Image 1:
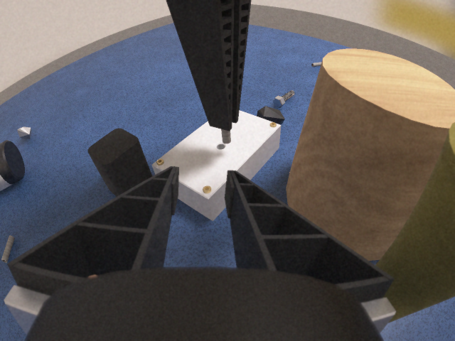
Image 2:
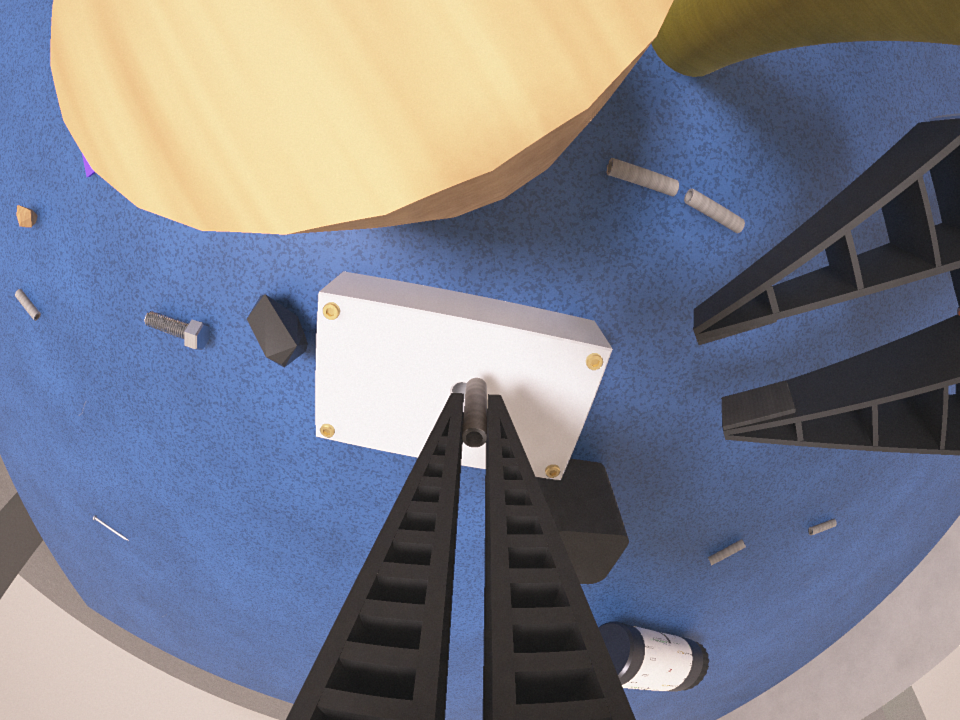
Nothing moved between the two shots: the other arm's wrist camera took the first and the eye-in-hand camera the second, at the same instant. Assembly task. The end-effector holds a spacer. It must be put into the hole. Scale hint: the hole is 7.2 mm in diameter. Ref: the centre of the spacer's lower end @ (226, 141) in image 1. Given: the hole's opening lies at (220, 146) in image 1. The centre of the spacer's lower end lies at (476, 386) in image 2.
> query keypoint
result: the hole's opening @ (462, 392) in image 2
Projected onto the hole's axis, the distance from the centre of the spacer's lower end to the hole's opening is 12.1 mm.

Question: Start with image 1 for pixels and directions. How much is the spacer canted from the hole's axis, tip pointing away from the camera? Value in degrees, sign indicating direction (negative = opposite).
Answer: -0.1
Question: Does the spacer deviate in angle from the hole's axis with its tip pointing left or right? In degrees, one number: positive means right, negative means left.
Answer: 0.0
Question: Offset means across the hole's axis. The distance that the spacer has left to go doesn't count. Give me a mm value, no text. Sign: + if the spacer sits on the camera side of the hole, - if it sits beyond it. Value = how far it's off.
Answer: 9.2
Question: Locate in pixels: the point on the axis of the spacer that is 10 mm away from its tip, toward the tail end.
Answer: (225, 130)
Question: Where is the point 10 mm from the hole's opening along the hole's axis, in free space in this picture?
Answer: (219, 136)
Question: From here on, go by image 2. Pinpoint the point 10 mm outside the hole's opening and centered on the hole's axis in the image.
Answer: (460, 407)
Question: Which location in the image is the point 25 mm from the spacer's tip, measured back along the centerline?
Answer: (474, 433)
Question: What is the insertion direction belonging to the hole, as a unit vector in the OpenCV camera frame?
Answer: [0.02, -0.45, 0.89]
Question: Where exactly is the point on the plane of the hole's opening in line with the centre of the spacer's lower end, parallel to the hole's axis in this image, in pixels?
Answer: (477, 369)
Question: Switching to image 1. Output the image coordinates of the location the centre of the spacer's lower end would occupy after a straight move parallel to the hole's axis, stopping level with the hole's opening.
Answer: (227, 152)
